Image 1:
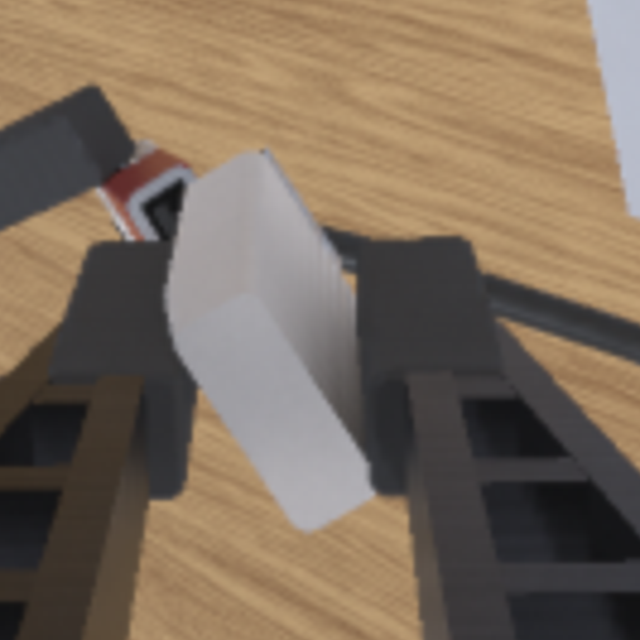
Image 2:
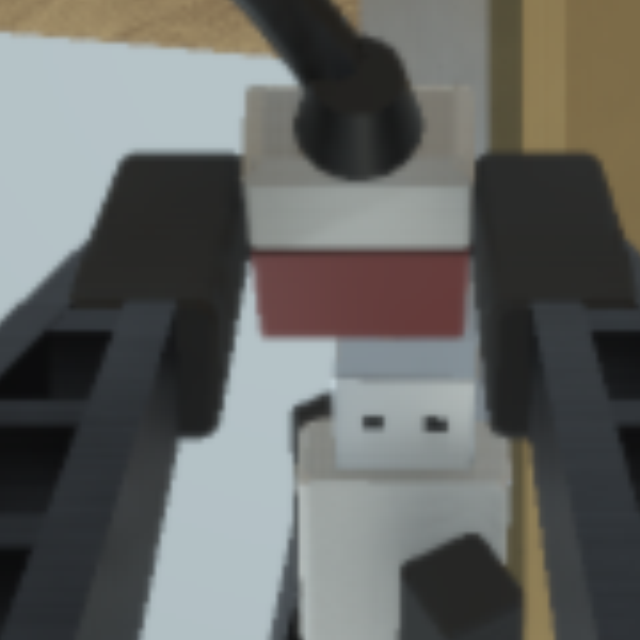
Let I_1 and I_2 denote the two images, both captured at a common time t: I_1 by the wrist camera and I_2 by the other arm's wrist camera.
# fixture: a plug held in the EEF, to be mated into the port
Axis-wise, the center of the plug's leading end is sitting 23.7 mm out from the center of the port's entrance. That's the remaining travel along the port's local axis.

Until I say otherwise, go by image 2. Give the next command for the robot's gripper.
Swing the plug's back end 17° away from the camera, pivoting on its tip. Shift the plug 3 mm left and 6 mm toward the camera. Then slide it straight in.
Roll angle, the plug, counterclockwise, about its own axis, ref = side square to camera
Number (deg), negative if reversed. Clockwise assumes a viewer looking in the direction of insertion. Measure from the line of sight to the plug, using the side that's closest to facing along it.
0
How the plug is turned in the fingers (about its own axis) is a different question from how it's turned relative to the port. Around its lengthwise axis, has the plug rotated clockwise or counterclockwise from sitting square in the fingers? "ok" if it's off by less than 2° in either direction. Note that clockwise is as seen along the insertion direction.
counterclockwise
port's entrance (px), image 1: (193, 244)
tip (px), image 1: (282, 217)
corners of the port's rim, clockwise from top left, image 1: (137, 205), (181, 176), (248, 282), (205, 311)
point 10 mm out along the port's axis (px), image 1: (215, 260)
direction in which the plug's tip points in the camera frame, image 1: [-0.01, -0.21, 0.98]
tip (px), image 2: (405, 358)
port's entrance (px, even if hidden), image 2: (362, 291)
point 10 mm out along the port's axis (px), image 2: (363, 349)
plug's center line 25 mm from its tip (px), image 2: (402, 543)
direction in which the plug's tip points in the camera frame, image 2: [0.01, -0.79, -0.61]
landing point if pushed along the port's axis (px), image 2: (407, 224)
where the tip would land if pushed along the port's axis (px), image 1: (223, 183)
